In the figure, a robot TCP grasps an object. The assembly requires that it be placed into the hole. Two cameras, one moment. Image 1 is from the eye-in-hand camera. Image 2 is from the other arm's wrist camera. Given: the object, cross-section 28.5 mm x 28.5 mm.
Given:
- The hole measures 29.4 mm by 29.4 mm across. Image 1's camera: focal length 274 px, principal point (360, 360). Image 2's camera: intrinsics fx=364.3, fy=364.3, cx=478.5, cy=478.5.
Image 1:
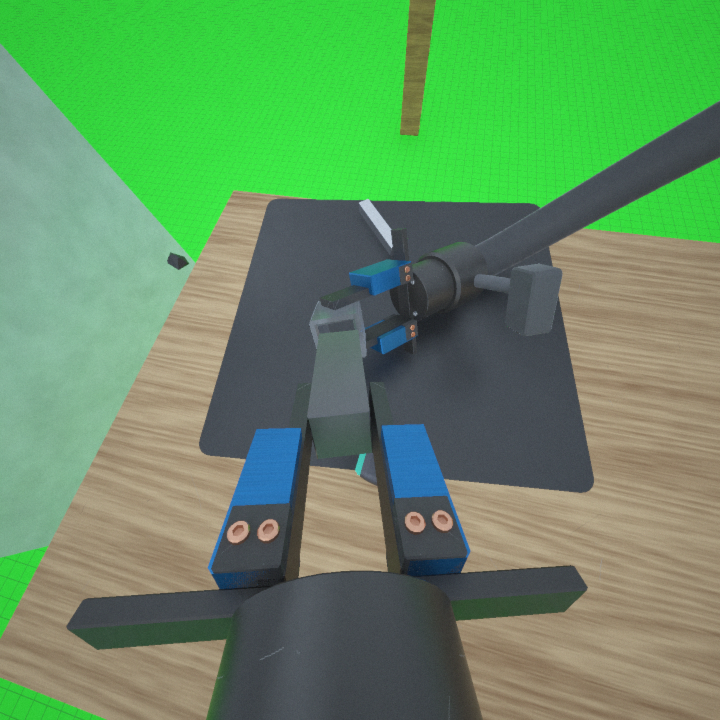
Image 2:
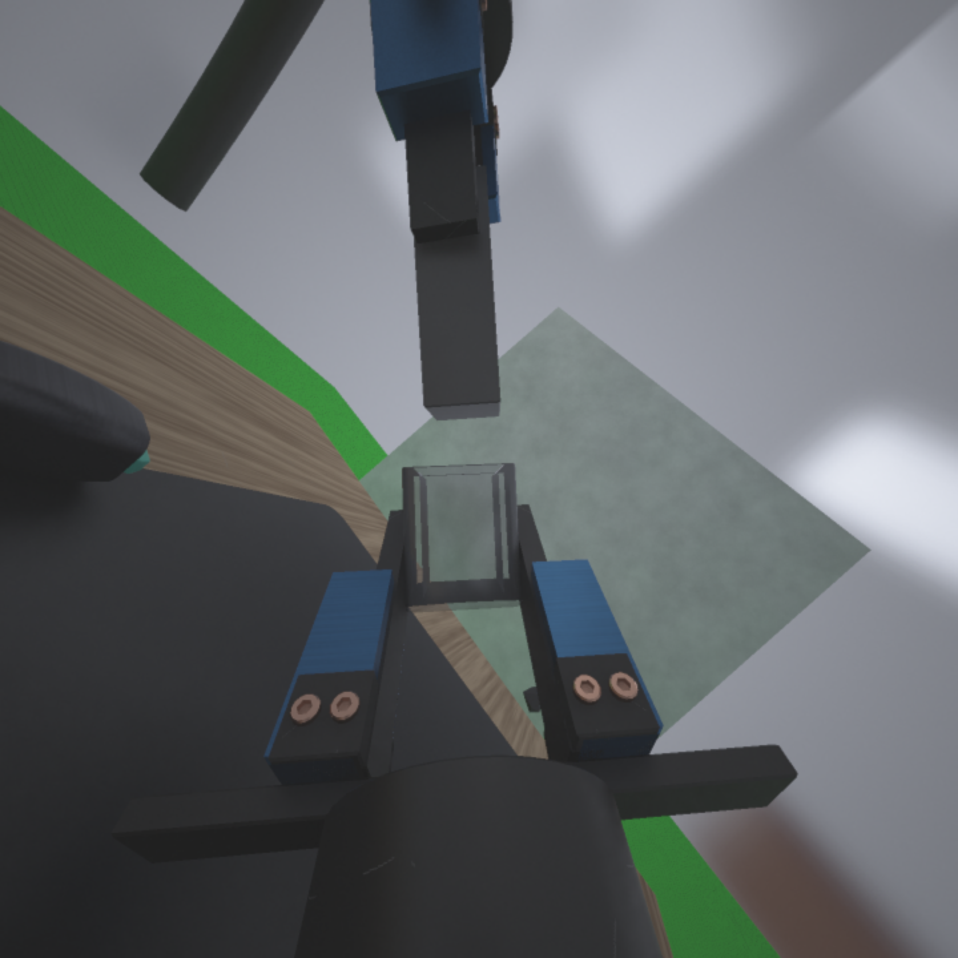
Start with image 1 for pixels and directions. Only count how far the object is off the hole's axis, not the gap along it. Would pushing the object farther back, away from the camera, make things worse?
No
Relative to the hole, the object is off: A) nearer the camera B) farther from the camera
A
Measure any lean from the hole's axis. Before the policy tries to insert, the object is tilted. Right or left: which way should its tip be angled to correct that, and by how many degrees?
Right, 3 degrees
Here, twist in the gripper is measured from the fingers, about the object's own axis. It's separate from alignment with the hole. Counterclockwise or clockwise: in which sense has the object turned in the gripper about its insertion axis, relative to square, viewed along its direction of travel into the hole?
Counterclockwise
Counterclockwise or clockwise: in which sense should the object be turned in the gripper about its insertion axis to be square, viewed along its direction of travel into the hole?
Clockwise
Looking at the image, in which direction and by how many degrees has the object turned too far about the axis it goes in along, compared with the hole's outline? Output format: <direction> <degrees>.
clockwise 5
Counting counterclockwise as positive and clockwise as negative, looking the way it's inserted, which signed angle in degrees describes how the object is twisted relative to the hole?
-5°
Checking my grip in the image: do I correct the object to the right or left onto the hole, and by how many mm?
Left, 2.5 mm
